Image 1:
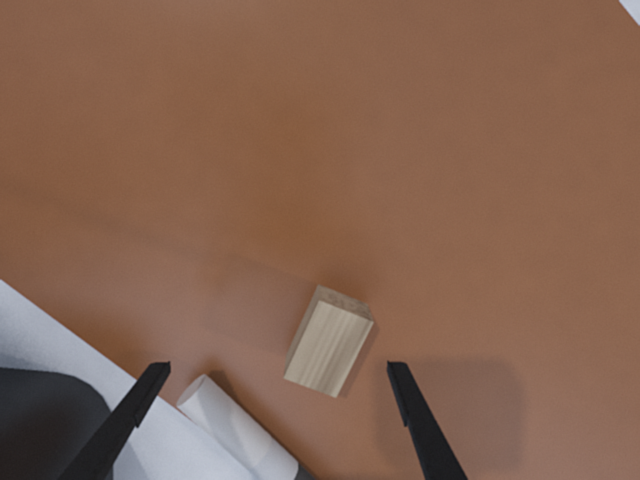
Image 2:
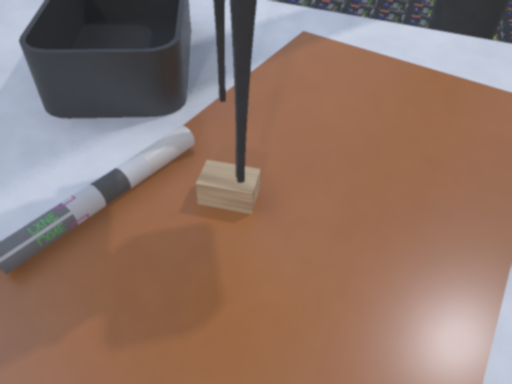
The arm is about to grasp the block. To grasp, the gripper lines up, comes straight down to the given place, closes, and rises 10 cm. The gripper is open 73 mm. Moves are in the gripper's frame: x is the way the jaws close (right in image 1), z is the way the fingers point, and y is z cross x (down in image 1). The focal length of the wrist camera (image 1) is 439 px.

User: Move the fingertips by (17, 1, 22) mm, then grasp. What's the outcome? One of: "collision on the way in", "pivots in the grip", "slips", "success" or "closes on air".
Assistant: success
